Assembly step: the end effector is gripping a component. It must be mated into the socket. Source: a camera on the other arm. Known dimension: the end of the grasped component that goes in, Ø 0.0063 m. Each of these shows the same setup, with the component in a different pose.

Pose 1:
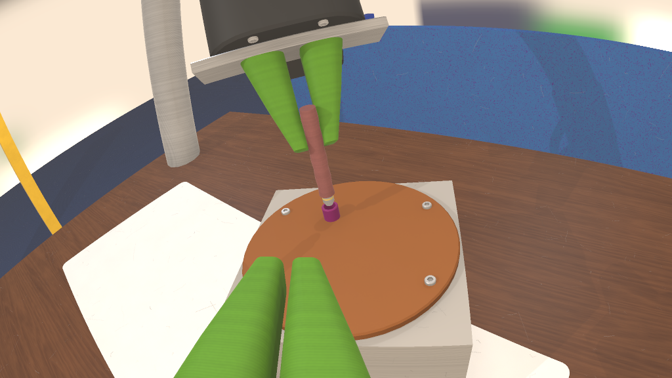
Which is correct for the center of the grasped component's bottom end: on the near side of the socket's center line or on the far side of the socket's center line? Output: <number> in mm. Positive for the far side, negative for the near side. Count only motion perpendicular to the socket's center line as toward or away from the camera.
-3.7
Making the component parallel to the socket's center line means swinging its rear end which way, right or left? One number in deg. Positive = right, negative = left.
0.1

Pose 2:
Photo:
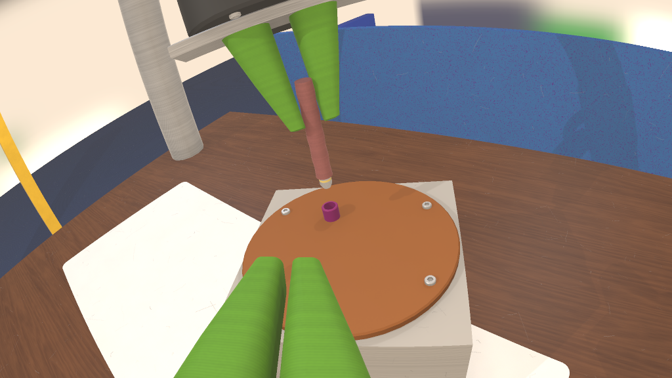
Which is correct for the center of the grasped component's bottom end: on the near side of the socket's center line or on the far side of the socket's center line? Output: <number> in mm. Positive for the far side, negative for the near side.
-10.3
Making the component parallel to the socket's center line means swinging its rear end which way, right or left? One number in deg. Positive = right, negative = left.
0.0

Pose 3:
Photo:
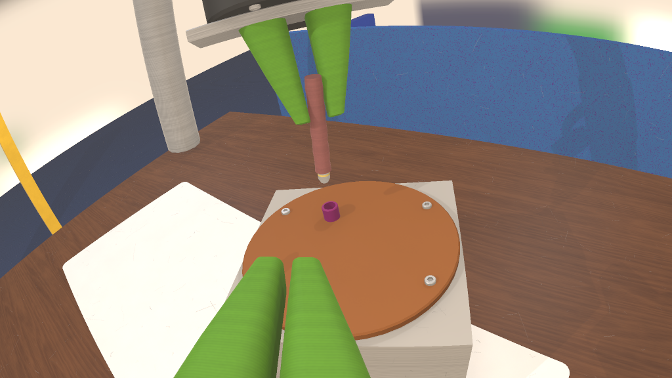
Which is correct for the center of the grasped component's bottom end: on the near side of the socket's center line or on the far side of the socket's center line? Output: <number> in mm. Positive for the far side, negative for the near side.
-3.4
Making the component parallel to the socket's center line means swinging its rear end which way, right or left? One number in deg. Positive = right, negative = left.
-5.4

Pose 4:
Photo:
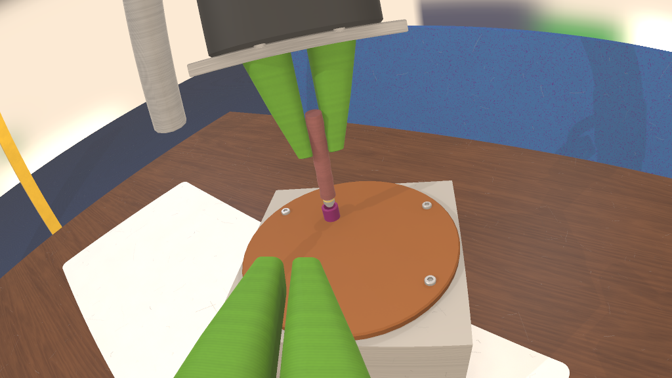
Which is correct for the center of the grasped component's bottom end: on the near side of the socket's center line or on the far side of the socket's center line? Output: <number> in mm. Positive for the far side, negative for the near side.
-3.2
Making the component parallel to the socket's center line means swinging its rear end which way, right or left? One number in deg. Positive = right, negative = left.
-2.0

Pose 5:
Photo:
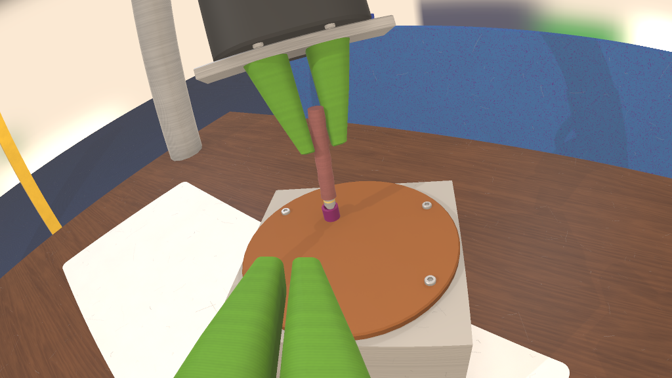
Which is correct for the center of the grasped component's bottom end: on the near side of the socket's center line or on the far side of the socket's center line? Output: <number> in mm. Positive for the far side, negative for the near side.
-3.5
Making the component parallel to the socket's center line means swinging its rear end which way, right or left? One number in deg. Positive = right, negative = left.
-3.7

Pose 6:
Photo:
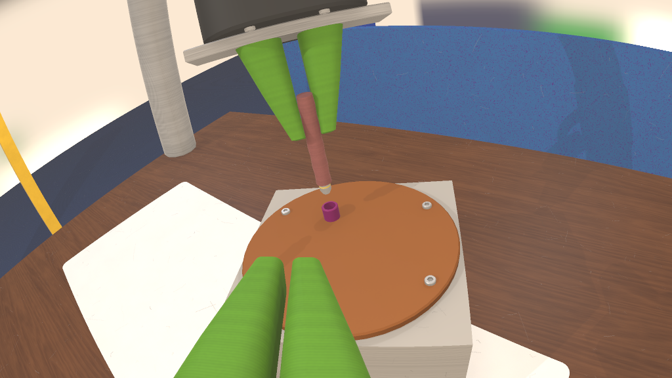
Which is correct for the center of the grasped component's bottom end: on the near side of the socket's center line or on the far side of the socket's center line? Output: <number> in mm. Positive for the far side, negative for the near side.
0.0
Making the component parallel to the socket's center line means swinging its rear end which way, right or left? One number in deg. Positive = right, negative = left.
0.0

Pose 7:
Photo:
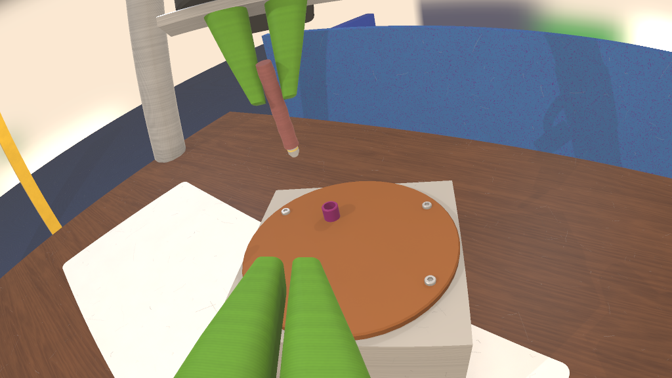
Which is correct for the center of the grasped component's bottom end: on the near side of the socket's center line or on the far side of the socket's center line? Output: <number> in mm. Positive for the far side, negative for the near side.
16.9
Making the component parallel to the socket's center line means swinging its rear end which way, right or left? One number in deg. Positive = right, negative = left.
3.6

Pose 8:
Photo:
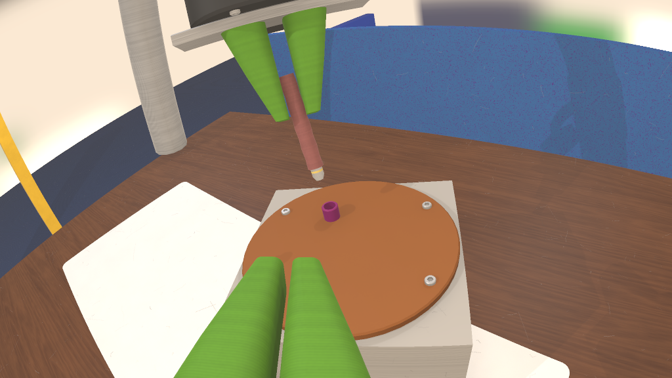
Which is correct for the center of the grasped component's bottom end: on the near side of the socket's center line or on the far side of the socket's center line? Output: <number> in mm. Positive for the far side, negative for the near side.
-1.8
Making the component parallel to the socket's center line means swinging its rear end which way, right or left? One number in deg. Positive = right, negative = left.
4.8
